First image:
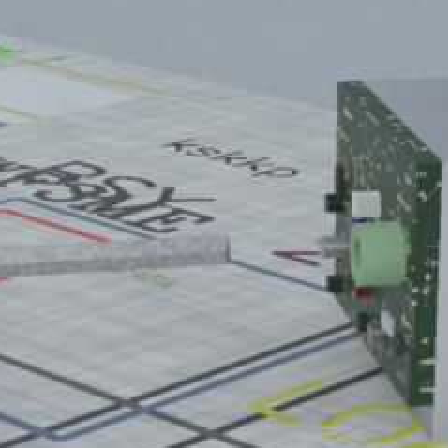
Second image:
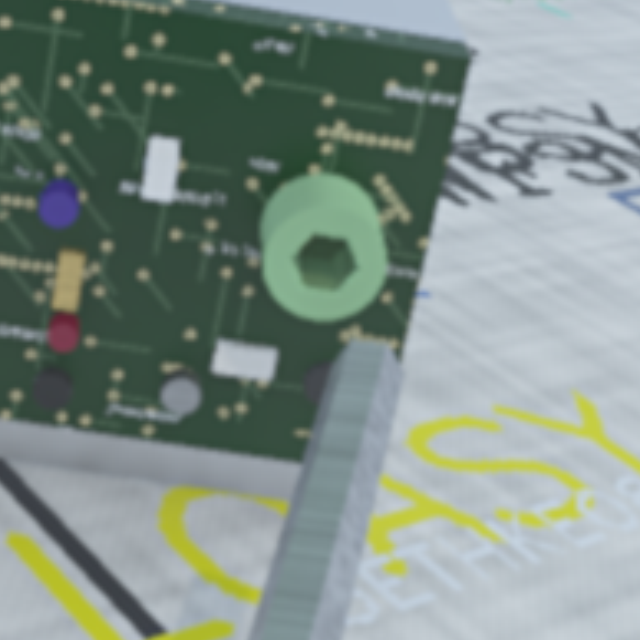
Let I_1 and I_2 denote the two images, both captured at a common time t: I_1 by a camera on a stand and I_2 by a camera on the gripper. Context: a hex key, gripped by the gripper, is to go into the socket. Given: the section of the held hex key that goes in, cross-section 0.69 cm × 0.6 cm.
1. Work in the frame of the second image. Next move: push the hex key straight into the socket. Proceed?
No. Tilt the hex key's tail end 14° right, pivoting on its tip. Turn it 11° clockwise, as seen from its tail end. Move the hex key 2.7 mm left and 2.2 mm away from the camera. Then push it straight in.
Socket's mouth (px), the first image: (356, 254)
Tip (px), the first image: (229, 249)
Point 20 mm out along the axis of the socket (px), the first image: (265, 258)
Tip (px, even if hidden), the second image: (369, 367)
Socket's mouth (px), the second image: (325, 264)
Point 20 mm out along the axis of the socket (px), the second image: (338, 350)
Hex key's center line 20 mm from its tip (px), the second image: (335, 490)
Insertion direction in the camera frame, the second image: [-0.01, -0.32, 0.95]
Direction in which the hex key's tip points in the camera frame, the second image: [0.22, -0.35, 0.91]
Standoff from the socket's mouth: 28.3 mm
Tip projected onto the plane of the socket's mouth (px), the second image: (345, 242)
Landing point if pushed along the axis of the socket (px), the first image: (358, 243)
